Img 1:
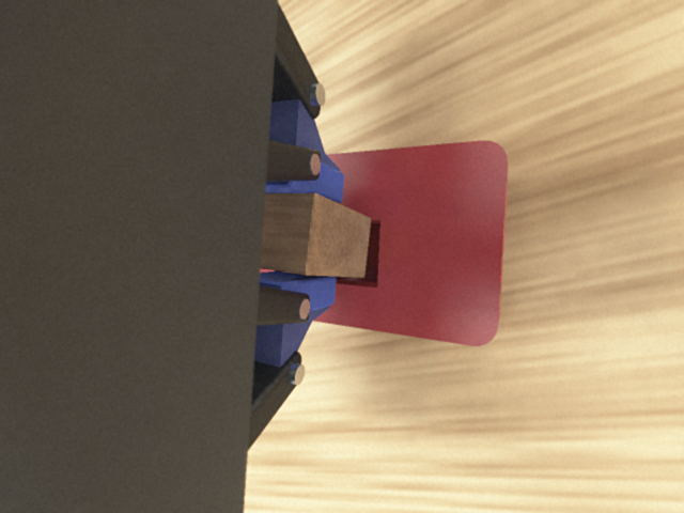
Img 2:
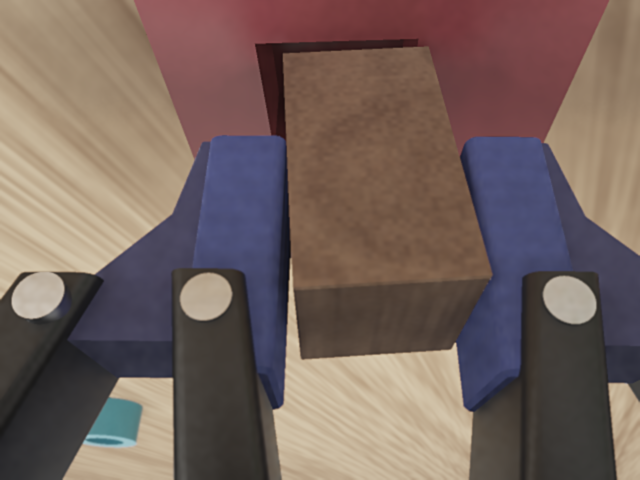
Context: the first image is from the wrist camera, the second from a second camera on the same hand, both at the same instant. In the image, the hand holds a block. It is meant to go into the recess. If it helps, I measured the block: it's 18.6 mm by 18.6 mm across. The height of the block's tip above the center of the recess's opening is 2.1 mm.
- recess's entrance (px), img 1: (348, 252)
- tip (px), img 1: (341, 245)
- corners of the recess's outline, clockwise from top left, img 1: (321, 219), (380, 220), (377, 287), (319, 282)
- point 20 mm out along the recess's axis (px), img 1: (317, 252)
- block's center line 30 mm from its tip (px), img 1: (286, 233)
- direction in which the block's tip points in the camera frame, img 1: [0.45, 0.07, 0.89]
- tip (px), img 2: (352, 104)
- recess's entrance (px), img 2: (337, 102)
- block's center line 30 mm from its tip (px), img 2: (379, 292)
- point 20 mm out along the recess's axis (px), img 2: (337, 214)
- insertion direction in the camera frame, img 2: [0.01, -0.85, 0.53]
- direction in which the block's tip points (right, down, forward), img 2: [-0.07, -0.84, 0.54]
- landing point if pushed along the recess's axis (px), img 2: (352, 94)
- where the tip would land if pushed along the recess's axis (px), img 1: (344, 245)
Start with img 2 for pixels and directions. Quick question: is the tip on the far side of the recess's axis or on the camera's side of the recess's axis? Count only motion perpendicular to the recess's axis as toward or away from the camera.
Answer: camera's side
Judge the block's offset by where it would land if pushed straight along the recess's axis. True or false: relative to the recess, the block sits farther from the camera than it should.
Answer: False
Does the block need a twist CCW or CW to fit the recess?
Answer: It needs a 2° twist CCW.
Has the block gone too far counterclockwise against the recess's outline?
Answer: No
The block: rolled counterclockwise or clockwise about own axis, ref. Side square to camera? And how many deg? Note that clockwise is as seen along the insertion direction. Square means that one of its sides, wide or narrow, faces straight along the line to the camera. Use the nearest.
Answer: clockwise, 9 degrees
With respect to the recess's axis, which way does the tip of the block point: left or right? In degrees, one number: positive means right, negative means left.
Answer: -5
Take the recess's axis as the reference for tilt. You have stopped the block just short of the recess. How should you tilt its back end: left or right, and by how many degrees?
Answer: Left, 5°
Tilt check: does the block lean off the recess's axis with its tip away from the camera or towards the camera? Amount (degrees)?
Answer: away, 1 degree
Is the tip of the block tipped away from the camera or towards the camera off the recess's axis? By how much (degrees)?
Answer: away, 1 degree
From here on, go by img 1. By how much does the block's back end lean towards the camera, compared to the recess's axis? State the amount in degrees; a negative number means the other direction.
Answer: -1
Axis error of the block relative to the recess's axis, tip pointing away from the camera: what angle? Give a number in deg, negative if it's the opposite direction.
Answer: -1
